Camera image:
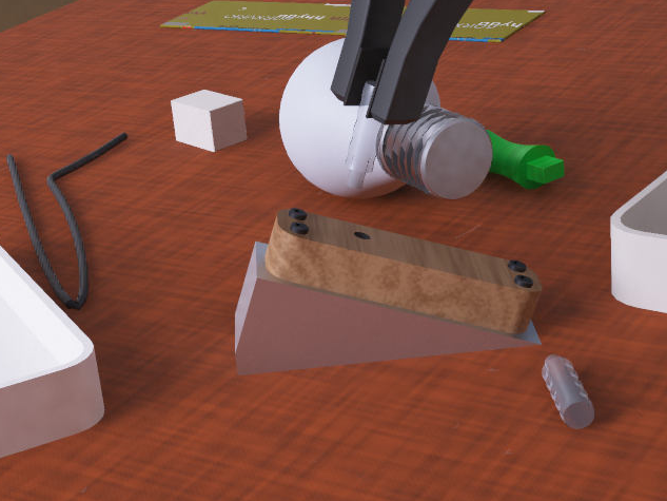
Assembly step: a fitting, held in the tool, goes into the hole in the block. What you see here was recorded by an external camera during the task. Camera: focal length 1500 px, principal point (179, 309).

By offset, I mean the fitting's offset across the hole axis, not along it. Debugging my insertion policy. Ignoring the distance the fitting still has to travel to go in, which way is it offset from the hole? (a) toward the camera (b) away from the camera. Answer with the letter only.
b
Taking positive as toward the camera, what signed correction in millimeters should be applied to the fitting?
+7 mm
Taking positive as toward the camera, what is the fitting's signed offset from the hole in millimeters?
-7 mm
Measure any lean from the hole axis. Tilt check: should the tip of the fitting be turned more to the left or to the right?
left
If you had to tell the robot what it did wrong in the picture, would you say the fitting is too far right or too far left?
I'd say it's too far left.
